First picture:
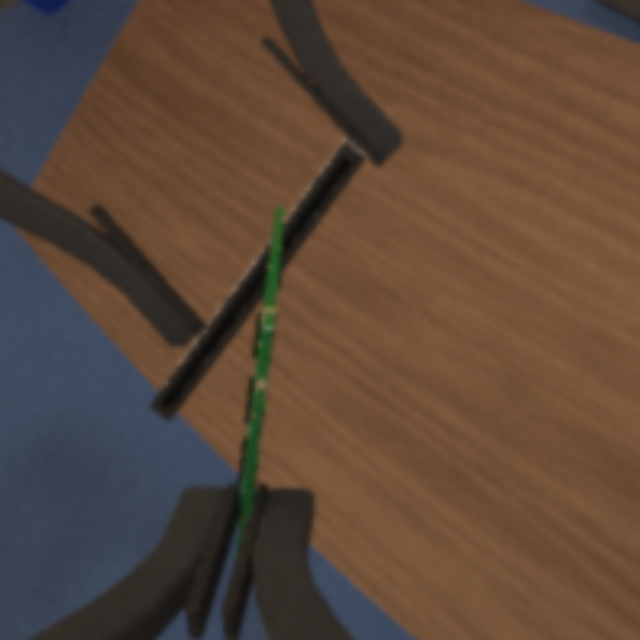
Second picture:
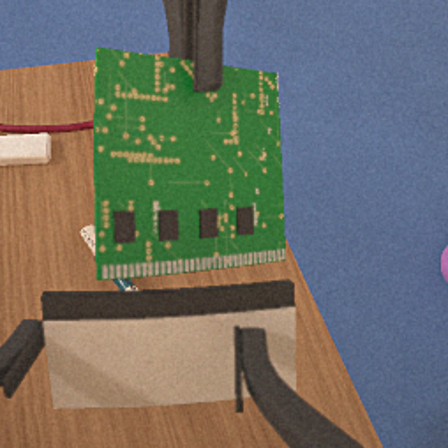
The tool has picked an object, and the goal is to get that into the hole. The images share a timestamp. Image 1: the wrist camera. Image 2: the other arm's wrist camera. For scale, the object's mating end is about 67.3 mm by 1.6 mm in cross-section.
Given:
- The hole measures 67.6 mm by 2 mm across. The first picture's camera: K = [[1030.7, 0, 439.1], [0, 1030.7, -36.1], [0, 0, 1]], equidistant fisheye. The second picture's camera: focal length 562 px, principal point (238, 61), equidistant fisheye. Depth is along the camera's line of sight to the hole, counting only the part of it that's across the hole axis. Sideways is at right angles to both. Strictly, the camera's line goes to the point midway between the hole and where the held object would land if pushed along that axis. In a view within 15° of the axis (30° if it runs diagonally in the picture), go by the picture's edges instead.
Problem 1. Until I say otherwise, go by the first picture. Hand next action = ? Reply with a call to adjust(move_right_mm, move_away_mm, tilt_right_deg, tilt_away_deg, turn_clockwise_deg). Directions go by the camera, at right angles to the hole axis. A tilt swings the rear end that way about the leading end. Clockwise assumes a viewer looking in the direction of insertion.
adjust(-8.0, -12.0, -7, -2, 28)

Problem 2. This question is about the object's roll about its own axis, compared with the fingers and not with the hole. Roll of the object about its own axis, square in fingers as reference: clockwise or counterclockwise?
clockwise
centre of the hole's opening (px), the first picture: (251, 290)
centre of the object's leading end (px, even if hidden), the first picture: (260, 360)
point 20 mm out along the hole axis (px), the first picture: (236, 316)
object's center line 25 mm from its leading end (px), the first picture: (255, 414)
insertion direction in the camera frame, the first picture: [-0.03, 0.06, 1.00]
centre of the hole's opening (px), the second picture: (168, 291)
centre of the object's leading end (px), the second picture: (201, 271)
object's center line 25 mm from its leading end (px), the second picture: (198, 188)
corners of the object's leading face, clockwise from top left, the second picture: (100, 279), (280, 260), (283, 260), (103, 280)
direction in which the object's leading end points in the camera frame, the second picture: [0.04, 0.97, -0.24]
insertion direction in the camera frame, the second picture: [0.03, 0.99, -0.11]
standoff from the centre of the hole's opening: 3 mm
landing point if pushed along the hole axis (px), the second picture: (201, 279)
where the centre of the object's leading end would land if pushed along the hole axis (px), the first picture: (262, 356)

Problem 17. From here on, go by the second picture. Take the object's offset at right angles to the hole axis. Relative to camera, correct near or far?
Near

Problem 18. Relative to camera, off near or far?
Far
